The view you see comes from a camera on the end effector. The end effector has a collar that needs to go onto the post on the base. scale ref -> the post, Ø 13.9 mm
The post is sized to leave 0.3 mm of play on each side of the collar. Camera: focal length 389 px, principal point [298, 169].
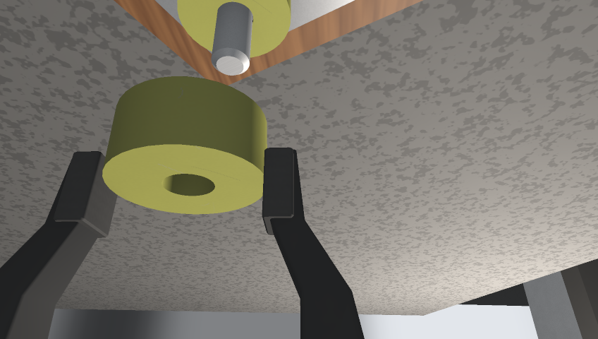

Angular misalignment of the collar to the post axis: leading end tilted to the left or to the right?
left
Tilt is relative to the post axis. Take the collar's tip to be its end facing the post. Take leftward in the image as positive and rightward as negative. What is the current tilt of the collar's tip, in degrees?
2°
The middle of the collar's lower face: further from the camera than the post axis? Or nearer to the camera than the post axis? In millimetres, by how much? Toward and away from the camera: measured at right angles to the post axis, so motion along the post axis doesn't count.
nearer, 6.3 mm
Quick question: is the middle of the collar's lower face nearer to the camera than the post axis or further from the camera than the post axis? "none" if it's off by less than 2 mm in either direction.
nearer
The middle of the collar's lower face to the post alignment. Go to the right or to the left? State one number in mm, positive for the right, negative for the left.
9.1
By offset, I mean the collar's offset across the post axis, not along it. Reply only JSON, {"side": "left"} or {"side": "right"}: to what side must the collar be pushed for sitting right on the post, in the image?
{"side": "right"}
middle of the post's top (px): [230, 66]
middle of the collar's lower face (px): [194, 124]
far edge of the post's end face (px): [228, 75]
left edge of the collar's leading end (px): [116, 115]
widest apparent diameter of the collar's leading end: 152 px
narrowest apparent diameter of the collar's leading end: 82 px
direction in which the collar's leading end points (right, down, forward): [-0.05, -0.88, 0.46]
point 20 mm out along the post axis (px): [225, 110]
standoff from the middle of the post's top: 31.8 mm
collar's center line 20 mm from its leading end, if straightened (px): [186, 182]
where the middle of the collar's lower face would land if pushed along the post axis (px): [205, 48]
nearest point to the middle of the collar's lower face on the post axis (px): [222, 139]
